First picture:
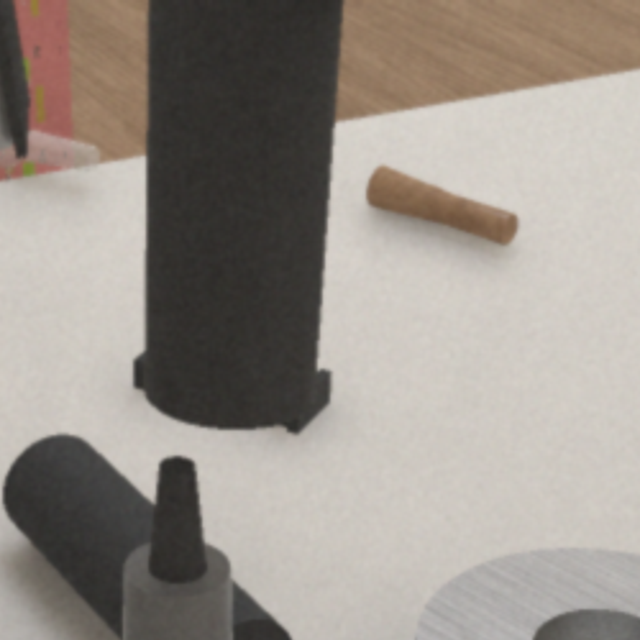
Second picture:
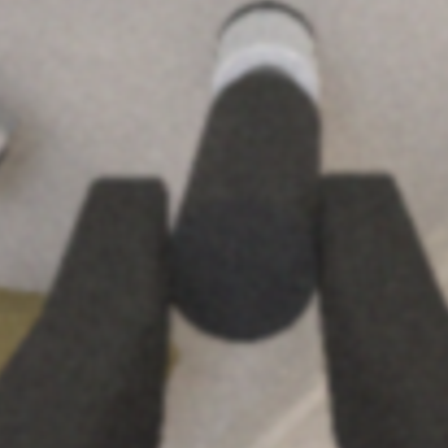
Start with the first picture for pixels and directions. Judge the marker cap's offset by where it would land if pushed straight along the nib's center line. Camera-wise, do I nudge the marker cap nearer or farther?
nearer

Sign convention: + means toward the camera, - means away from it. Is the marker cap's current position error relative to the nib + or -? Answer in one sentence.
The error is -.

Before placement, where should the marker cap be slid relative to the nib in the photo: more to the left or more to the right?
It should be slid more to the left.

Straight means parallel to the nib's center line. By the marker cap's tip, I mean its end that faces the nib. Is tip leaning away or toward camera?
toward

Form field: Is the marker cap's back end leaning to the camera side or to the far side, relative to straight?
The back end leans 5° to the far side.

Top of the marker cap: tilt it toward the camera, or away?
Toward
